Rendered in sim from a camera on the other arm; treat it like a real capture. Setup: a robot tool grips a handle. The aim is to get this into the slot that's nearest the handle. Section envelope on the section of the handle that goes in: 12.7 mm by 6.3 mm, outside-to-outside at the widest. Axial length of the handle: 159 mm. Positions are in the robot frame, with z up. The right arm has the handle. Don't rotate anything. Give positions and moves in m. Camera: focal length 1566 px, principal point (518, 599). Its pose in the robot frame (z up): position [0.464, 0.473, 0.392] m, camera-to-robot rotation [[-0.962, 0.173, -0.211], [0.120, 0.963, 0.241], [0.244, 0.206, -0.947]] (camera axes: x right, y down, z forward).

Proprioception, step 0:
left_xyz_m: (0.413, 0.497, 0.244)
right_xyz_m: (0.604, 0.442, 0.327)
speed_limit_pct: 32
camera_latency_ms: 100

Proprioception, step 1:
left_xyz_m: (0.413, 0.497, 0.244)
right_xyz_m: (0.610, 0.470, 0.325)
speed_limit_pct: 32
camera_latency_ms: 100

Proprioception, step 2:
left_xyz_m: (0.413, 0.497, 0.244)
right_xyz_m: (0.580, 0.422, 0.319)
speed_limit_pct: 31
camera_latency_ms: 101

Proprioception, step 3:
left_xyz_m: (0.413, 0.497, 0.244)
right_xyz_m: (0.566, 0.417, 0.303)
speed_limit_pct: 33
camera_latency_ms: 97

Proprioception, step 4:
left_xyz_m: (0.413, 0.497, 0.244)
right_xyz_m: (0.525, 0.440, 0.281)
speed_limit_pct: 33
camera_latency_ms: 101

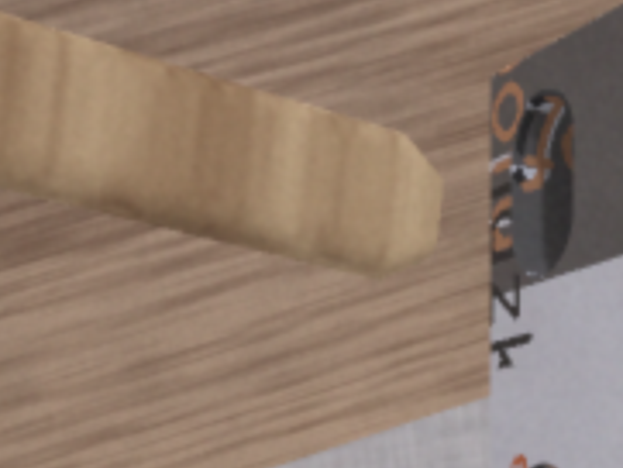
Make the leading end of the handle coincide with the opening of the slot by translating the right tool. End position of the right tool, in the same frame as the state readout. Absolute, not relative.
(0.514, 0.438, 0.277)

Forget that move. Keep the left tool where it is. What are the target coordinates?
(0.413, 0.497, 0.244)
